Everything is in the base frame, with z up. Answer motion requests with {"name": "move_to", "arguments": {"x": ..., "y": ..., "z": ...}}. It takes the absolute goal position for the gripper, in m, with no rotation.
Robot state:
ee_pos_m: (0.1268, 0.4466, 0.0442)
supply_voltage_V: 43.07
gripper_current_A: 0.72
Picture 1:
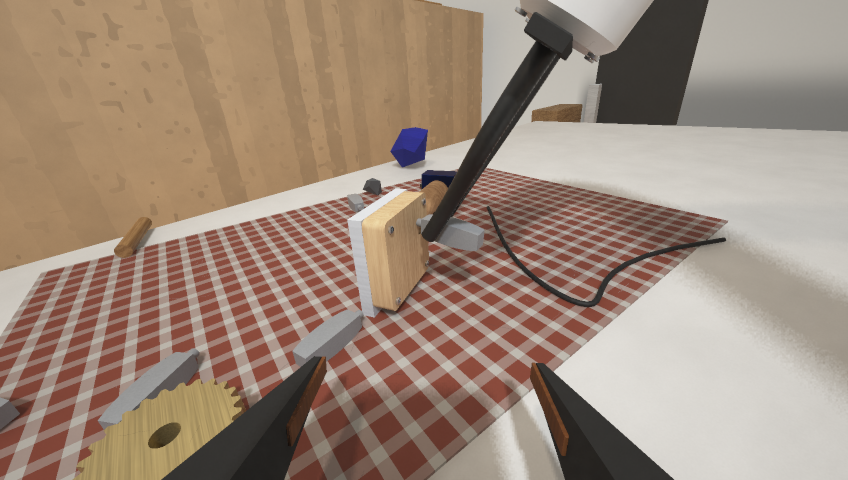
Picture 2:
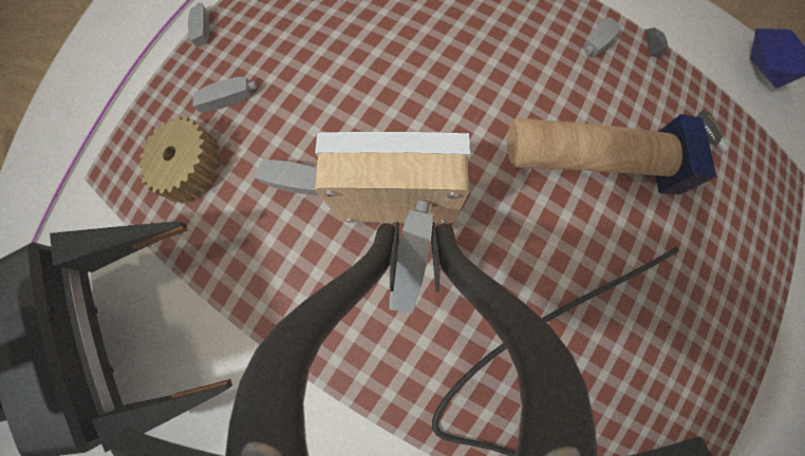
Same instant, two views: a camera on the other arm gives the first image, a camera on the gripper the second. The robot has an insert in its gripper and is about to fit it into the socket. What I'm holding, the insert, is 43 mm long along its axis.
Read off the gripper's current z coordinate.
0.0442
